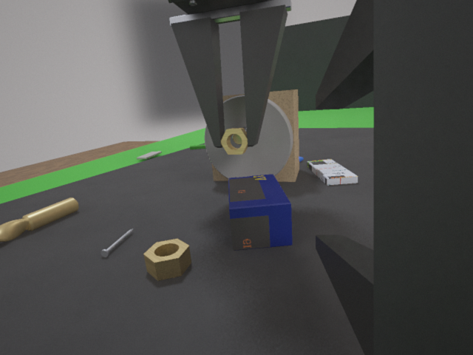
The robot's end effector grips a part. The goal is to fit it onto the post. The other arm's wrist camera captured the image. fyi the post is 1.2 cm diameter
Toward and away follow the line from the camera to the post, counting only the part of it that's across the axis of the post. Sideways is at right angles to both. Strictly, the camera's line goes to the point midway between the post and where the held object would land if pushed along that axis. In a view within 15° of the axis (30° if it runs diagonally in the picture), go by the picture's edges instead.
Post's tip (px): [239, 137]
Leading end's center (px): [237, 140]
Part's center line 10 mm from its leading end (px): [234, 141]
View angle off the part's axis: 16 degrees
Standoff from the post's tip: 4.4 mm
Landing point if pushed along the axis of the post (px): [239, 139]
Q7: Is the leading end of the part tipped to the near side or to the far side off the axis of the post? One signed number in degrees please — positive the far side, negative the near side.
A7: 4
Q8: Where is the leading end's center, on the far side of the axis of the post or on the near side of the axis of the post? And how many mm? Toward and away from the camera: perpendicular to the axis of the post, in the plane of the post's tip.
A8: Far side, 0.8 mm
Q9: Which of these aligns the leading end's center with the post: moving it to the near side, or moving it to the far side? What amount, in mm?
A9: Near side, 0.8 mm
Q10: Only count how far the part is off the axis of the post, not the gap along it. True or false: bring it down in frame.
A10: False
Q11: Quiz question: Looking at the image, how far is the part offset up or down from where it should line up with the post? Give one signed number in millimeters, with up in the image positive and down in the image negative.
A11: -1.5 mm
